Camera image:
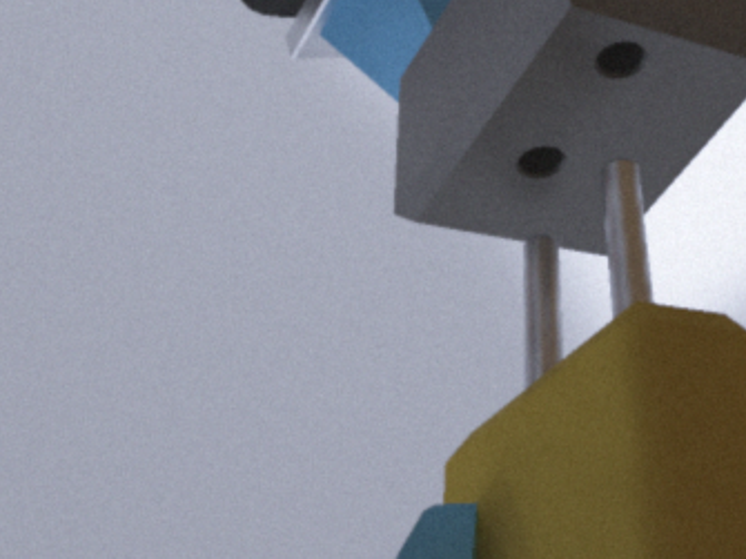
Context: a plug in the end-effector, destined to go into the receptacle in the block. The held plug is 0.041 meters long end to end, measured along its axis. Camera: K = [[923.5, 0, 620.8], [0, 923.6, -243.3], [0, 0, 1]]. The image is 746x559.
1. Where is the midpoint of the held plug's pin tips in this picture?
x=578, y=205
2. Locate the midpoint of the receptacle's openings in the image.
x=579, y=113
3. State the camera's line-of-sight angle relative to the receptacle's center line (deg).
53 degrees
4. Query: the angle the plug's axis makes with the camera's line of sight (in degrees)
64 degrees
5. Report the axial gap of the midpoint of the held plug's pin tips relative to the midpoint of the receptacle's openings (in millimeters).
5 mm
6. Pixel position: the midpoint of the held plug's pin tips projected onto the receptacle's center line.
x=585, y=150
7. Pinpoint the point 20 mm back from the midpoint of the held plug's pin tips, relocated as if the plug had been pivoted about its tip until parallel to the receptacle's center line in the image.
x=603, y=390
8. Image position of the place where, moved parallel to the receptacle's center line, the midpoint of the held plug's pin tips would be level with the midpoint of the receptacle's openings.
x=573, y=167
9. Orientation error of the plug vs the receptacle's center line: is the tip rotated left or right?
Right
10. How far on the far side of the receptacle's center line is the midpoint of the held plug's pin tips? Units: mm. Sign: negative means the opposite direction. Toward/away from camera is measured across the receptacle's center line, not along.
10
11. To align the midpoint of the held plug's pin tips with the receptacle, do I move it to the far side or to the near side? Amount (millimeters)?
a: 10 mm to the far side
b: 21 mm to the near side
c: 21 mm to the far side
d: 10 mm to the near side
d
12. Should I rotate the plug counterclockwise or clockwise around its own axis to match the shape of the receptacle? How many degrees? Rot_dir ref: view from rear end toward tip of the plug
Clockwise, 1 degree
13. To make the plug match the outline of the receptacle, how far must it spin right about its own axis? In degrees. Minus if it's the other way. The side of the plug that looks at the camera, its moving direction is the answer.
1
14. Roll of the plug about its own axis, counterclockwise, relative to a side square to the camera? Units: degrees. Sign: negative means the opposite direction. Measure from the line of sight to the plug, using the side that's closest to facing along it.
-31
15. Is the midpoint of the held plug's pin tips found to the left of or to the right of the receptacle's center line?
Left
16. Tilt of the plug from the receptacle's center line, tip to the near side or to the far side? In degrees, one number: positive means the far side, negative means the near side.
-6
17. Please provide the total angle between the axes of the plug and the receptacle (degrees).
8 degrees
